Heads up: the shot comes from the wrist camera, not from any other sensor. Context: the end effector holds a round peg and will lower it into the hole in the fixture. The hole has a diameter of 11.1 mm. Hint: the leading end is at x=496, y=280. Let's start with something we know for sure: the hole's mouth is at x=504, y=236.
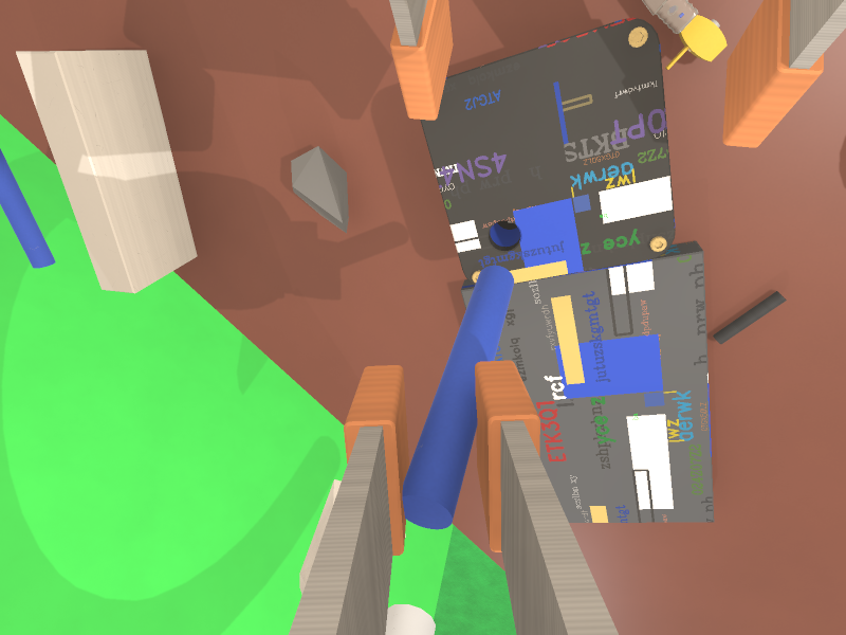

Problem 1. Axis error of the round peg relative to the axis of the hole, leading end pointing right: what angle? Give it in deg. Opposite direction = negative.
2.0
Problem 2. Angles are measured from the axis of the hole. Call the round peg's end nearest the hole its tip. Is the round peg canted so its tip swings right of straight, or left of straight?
Right
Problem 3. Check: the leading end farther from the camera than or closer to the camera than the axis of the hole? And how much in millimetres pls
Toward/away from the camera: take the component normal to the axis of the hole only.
4 mm farther
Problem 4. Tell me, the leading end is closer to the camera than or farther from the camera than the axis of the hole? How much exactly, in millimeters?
4 mm farther
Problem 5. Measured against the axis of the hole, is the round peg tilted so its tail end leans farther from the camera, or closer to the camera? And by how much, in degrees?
10.4° farther
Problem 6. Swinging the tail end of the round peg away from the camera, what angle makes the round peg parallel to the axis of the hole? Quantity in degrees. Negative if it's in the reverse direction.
-10.4
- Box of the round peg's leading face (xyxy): [478, 265, 514, 295]
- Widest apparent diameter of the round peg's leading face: 36 px
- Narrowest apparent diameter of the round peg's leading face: 29 px
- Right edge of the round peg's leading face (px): x=513, y=285
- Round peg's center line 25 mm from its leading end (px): x=479, y=333
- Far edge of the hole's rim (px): x=500, y=251
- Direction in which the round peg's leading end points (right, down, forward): [0.28, -0.61, 0.74]
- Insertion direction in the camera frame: [0.22, -0.47, 0.85]
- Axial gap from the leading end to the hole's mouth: 29 mm
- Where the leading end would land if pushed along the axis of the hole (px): x=504, y=246
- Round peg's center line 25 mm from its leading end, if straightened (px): x=486, y=320
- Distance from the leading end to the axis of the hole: 4 mm
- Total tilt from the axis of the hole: 10.6°
